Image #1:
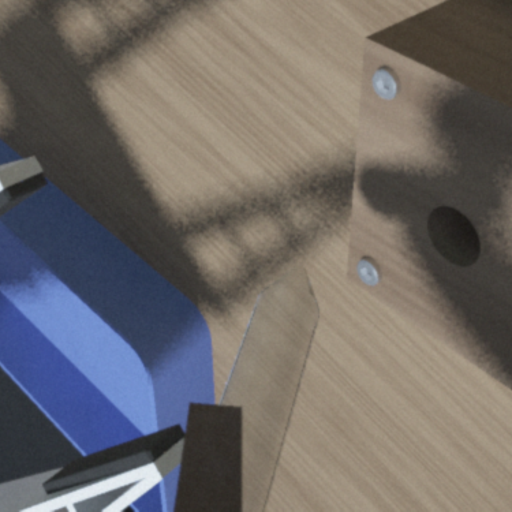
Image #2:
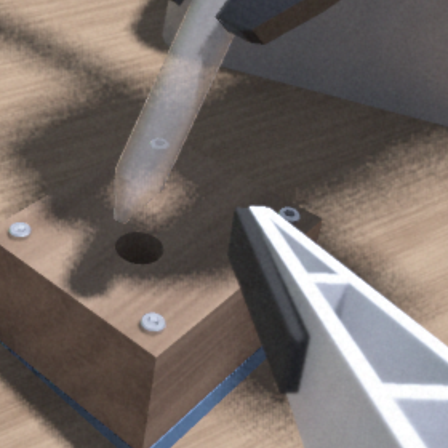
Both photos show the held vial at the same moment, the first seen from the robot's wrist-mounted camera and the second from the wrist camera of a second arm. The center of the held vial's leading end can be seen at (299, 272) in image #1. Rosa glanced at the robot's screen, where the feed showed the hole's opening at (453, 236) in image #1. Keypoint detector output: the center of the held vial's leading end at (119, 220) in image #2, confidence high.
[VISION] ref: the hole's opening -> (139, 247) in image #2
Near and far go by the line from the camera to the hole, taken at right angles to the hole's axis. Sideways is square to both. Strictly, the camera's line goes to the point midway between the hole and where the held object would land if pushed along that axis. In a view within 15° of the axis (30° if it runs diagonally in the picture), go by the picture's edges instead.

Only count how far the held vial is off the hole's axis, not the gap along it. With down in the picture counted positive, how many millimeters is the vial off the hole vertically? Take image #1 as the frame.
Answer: -8.3 mm
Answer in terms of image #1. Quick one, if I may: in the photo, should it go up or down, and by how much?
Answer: Down, 8.3 mm
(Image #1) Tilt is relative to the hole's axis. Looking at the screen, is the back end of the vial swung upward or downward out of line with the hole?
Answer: downward
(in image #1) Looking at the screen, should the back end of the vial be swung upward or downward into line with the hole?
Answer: upward
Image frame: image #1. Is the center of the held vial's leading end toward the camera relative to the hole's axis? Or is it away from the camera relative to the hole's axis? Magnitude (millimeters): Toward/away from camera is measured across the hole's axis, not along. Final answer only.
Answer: away, 12.7 mm
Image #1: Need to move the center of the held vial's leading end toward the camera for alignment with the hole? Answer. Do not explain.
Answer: yes
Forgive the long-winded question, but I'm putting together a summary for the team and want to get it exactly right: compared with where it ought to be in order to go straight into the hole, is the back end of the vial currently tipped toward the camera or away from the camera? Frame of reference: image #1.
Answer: Toward
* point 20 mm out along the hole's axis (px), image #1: (365, 296)
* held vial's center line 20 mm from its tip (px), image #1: (270, 364)
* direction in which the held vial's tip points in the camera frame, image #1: [0.19, -0.48, 0.85]
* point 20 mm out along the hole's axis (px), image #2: (148, 172)
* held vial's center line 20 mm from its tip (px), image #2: (164, 122)
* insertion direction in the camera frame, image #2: [-0.02, 0.79, 0.62]
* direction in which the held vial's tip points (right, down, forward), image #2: [-0.40, 0.90, 0.19]
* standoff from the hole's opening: 18.9 mm
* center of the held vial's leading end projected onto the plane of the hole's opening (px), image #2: (112, 293)
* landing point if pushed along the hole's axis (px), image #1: (381, 220)
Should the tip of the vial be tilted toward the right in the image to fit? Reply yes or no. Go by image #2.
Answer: yes
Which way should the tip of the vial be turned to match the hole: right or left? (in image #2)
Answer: Right
